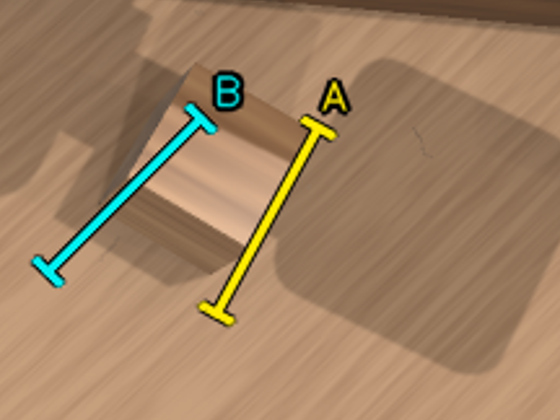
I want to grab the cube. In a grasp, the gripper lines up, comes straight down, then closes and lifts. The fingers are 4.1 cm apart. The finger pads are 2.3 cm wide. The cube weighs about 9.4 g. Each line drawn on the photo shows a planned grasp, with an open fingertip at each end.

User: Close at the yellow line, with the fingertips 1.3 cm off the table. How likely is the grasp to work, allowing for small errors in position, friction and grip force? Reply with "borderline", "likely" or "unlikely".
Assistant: likely
